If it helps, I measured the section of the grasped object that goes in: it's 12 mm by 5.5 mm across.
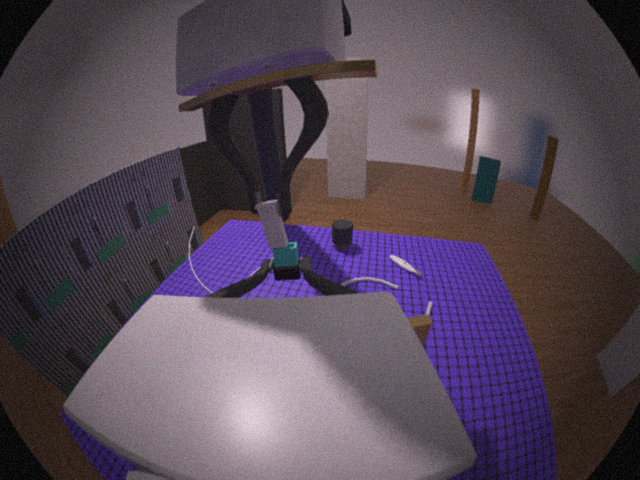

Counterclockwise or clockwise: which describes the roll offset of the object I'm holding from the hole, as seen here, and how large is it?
Clockwise, 13°.

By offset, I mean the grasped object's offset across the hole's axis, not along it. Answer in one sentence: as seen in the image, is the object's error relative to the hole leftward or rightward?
Its error is leftward.

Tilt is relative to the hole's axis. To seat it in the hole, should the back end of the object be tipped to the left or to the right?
right
